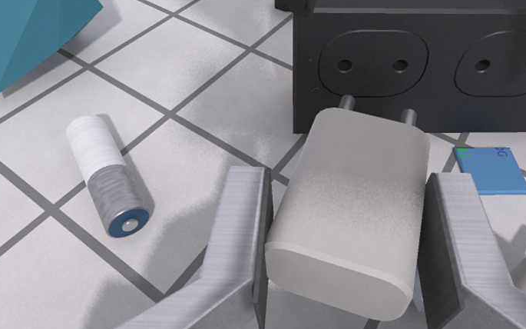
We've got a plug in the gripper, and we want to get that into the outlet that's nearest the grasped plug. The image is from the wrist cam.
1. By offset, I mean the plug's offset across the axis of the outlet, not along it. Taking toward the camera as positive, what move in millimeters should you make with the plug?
0.8 mm
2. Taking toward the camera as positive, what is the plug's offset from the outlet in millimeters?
-0.8 mm
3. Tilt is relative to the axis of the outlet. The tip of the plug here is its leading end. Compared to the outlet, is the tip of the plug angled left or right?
Right.
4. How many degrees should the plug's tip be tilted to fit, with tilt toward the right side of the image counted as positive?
-18°
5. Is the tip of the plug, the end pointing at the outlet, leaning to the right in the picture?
Yes
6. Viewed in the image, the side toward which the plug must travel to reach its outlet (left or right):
Right
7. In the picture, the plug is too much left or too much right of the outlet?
Too much left
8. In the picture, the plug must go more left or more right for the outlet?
More right
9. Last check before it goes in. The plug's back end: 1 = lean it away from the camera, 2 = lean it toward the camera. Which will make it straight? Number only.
1
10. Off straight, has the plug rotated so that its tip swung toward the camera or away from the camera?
Away from the camera
